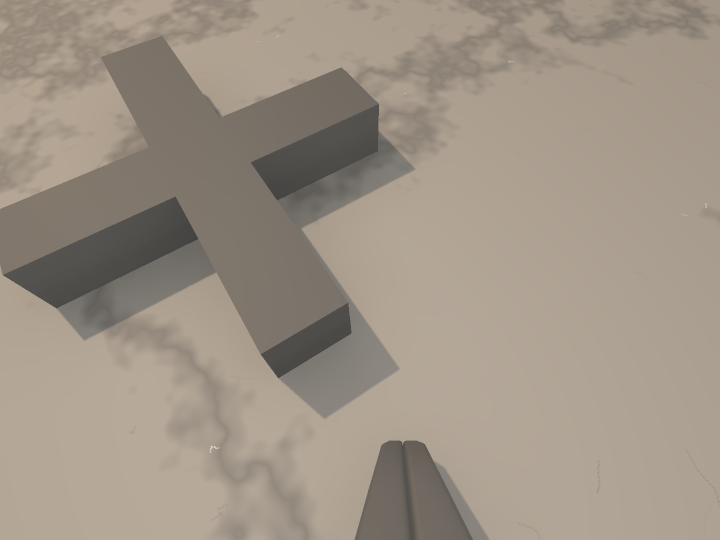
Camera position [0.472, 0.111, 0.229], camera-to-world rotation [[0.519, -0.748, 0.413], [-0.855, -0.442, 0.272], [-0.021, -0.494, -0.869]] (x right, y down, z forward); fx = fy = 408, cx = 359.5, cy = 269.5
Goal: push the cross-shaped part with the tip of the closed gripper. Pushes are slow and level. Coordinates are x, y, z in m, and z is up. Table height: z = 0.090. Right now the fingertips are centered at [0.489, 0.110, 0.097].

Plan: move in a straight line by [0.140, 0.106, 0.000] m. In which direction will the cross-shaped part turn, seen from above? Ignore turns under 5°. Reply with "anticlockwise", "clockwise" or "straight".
anticlockwise

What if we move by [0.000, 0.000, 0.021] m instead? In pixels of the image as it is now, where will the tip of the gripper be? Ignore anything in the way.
[408, 438]

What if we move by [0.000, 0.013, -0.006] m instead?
[364, 427]

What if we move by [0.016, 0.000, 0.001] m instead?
[427, 399]
